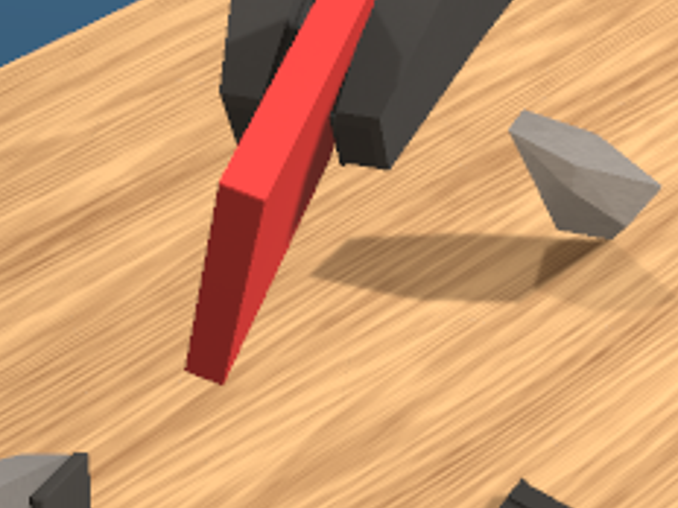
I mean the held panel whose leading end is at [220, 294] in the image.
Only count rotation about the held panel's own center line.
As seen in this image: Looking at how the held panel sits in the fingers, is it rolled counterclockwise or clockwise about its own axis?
Clockwise
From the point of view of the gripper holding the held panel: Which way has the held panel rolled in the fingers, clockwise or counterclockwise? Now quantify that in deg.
17° counterclockwise
